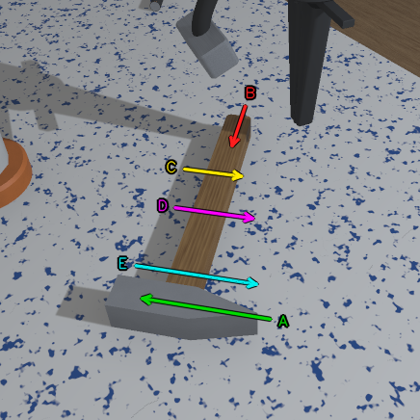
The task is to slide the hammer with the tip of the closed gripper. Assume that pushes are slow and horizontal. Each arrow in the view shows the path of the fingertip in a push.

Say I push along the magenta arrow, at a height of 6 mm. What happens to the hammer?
It slides, and turns clockwise by about 30° (seen from above).

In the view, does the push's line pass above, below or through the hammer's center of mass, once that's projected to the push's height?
Above it

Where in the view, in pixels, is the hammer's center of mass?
[176, 294]
